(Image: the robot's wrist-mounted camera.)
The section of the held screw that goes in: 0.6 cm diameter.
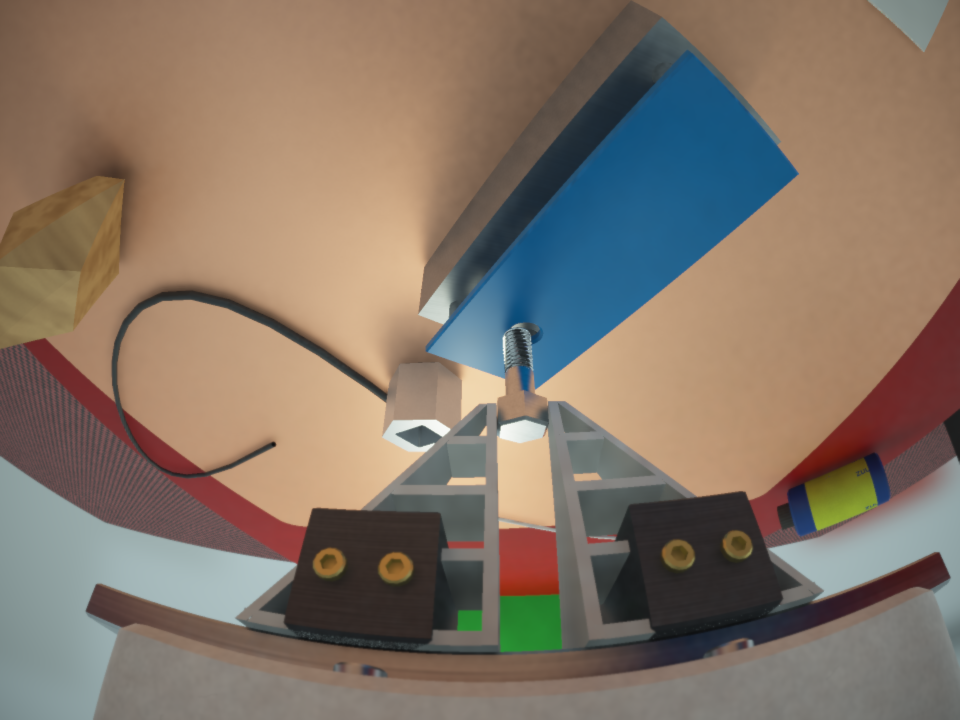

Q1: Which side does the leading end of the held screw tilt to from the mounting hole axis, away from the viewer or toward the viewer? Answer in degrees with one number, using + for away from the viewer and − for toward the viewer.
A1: 0
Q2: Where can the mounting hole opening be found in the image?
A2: [525, 334]
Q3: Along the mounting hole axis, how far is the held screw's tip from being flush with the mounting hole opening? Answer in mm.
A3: 0.2 mm
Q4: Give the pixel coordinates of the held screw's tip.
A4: [516, 335]
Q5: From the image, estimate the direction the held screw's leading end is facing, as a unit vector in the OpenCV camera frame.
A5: [0.00, -0.81, 0.59]
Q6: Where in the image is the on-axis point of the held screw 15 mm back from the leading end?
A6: [520, 395]
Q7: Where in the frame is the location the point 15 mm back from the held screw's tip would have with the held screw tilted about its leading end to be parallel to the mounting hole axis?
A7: [520, 395]
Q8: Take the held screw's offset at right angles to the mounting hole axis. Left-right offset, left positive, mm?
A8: 1.8 mm
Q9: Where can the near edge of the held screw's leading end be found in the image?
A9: [516, 326]
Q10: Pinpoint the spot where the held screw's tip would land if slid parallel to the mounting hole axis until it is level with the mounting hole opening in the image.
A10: [516, 334]
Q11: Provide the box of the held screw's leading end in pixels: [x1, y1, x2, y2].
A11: [503, 326, 530, 343]
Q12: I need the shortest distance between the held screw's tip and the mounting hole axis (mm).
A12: 1.8
